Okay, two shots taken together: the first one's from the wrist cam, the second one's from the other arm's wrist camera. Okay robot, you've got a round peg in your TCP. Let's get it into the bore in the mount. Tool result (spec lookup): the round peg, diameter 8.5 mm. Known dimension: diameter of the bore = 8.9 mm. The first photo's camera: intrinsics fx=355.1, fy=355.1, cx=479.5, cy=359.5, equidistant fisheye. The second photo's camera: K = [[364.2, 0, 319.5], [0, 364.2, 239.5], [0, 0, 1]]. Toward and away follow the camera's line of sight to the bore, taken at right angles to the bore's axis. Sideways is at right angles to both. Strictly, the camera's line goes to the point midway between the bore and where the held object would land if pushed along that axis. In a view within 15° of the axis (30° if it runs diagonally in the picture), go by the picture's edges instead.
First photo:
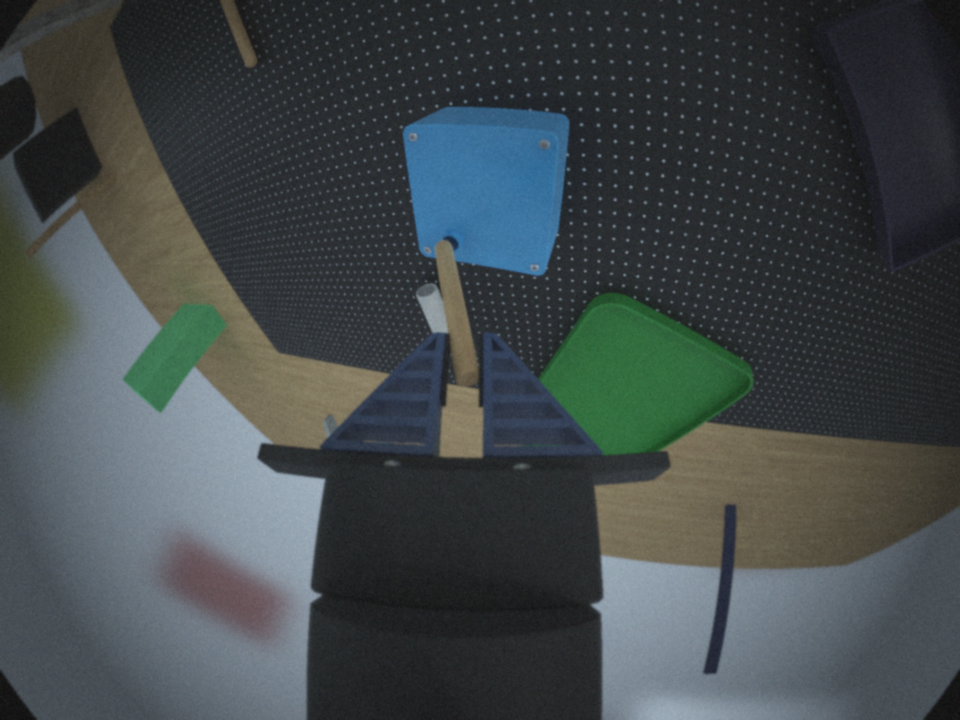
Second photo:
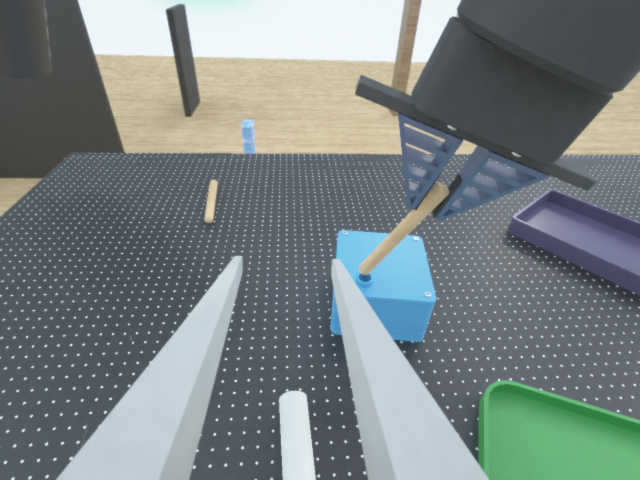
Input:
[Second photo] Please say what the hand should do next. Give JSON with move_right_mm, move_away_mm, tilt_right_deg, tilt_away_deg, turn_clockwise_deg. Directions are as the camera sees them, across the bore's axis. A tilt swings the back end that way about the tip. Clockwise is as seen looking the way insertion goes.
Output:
{"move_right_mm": 2.6, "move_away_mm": -1.1, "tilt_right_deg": -28, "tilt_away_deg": -1, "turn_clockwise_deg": 0}
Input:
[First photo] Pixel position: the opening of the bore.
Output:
(450, 243)
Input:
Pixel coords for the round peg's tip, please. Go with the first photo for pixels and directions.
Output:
(442, 244)
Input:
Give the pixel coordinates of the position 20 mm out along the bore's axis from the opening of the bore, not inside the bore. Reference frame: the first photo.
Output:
(433, 266)
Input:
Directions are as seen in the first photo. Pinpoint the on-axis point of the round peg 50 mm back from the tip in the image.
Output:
(456, 315)
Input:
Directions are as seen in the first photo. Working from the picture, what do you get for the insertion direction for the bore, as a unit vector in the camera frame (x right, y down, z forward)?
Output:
[0.31, -0.74, 0.59]
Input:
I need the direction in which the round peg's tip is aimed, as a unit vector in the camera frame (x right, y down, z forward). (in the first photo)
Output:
[-0.18, -0.79, 0.59]
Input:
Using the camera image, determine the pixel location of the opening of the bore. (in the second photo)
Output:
(364, 277)
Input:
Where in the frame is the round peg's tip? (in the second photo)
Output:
(361, 272)
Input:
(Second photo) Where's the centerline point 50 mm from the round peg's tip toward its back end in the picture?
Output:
(408, 223)
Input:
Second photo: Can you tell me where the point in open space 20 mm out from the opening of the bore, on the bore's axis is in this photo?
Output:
(368, 254)
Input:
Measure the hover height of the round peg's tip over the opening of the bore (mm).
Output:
3.0 mm
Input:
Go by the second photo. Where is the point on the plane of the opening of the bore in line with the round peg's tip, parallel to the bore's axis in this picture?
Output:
(361, 275)
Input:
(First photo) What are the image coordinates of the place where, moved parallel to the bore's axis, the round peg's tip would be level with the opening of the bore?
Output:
(445, 240)
